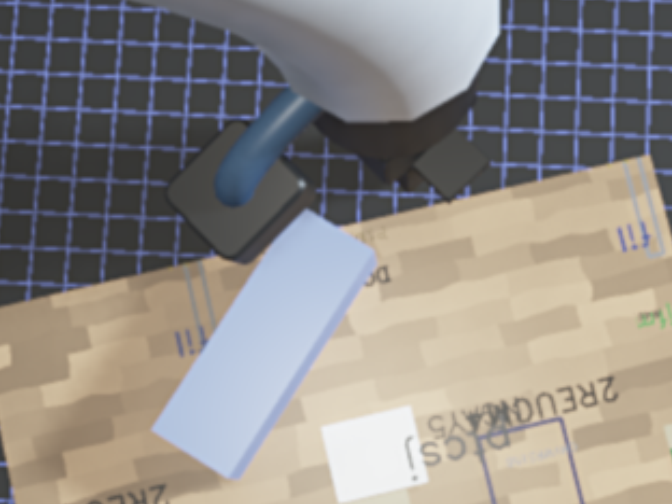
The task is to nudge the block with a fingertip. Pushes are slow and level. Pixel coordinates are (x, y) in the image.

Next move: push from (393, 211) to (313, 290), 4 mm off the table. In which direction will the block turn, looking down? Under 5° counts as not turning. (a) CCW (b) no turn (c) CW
b
